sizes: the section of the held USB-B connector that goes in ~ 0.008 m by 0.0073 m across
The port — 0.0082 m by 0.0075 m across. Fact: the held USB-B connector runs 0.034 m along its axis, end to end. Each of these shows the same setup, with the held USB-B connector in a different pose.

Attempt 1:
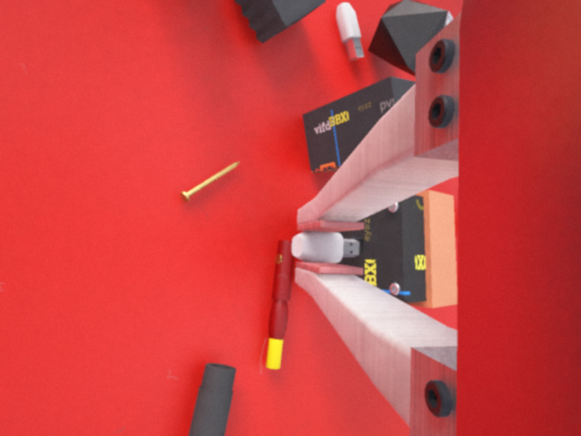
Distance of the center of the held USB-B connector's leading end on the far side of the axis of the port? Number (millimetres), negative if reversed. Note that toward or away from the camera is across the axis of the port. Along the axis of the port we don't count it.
-1.2
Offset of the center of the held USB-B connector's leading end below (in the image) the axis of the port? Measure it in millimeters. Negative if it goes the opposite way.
1.2
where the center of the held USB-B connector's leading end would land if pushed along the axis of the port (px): [359, 248]

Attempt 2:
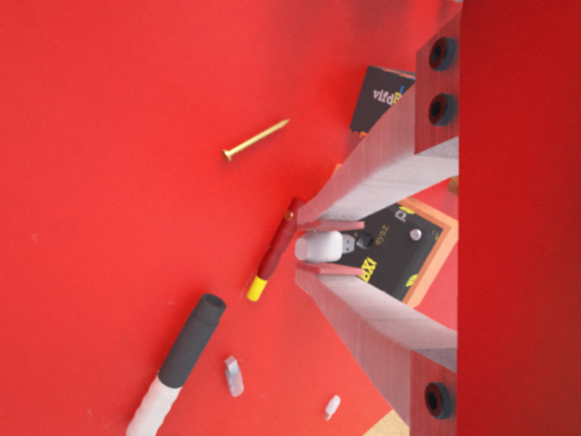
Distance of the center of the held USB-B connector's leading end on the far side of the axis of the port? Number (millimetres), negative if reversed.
-0.1
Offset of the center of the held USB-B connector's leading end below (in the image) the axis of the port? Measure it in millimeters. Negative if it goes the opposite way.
0.1
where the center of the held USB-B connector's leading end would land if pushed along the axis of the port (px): [366, 241]

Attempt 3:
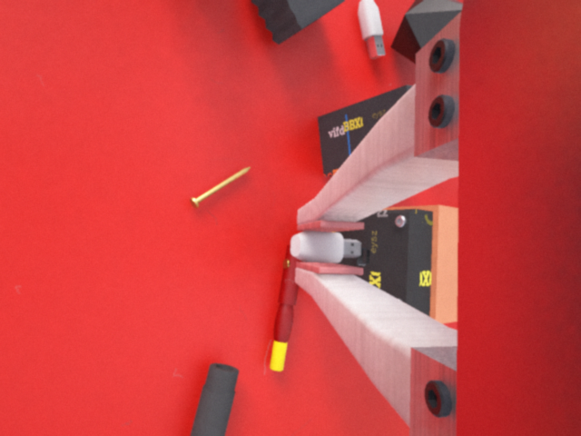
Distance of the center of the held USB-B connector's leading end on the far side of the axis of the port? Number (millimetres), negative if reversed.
-0.9
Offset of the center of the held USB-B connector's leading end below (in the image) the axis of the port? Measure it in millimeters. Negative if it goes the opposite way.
-3.5
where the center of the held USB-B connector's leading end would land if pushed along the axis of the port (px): [365, 249]
